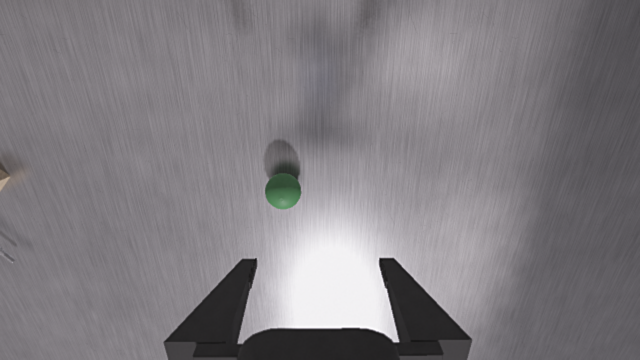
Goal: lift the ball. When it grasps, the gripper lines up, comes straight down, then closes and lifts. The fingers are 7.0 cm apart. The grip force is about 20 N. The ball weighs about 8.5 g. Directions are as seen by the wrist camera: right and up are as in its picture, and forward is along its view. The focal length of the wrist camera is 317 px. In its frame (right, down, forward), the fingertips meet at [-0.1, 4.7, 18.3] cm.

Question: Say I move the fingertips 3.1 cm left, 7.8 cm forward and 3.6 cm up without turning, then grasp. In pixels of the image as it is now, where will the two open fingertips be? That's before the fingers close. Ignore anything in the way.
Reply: [238, 193] and [323, 193]

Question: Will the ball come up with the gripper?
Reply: Yes

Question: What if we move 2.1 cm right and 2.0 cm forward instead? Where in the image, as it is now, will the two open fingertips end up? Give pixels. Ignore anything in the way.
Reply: [296, 253] and [405, 252]

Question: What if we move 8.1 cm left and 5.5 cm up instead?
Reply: [117, 166] and [239, 166]

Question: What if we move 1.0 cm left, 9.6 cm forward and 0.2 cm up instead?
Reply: [267, 230] and [346, 230]

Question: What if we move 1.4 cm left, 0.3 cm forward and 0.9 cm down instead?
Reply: [235, 274] and [354, 274]
